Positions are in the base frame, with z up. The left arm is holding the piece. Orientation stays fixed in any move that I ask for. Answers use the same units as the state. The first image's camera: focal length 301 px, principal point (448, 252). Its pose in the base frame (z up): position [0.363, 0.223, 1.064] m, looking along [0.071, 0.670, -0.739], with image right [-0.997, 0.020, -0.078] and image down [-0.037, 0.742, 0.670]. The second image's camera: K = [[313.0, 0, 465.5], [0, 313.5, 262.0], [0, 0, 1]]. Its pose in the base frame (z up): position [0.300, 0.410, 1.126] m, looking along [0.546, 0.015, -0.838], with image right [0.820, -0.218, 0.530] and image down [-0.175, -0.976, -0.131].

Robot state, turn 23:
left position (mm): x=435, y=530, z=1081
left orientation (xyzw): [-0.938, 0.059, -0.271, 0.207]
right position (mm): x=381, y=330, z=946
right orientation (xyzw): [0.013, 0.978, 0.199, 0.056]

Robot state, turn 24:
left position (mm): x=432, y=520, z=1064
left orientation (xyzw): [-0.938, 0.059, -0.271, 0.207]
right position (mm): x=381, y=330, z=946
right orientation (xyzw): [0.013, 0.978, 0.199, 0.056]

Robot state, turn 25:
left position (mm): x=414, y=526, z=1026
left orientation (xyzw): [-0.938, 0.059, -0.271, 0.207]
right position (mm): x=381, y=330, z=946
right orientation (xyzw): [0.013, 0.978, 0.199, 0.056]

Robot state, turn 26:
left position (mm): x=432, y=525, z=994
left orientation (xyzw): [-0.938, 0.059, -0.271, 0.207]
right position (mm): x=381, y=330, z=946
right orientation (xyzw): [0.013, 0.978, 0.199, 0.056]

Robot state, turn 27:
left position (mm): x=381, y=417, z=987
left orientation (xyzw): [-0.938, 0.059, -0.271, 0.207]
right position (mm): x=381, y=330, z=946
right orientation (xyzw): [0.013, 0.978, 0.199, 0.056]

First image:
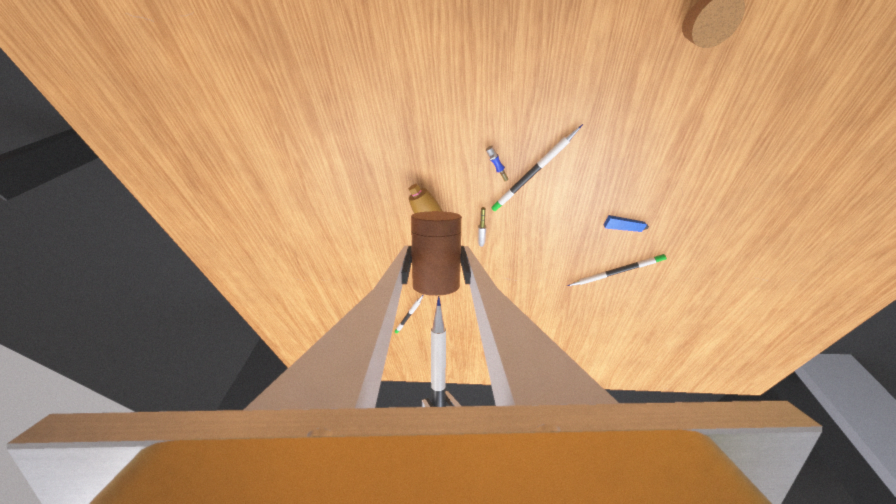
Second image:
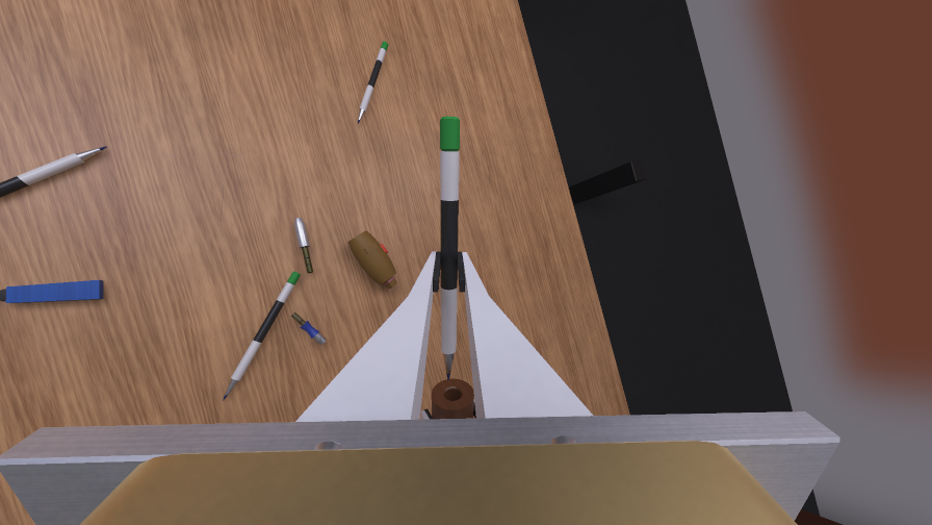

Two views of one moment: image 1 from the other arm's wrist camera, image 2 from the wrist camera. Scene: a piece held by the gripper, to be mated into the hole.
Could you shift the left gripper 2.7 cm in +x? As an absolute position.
x=408, y=417, z=987

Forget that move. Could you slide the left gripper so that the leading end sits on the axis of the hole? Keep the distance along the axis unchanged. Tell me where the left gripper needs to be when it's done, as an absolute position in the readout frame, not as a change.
x=382, y=416, z=990
